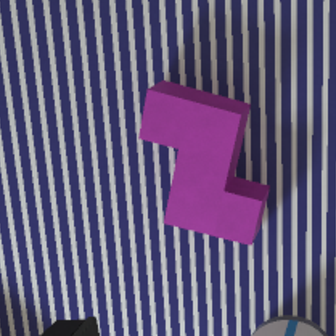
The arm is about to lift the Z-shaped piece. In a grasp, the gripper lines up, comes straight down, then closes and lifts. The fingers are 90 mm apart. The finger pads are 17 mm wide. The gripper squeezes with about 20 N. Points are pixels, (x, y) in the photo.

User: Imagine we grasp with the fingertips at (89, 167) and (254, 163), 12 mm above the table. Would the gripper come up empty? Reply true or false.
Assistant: false
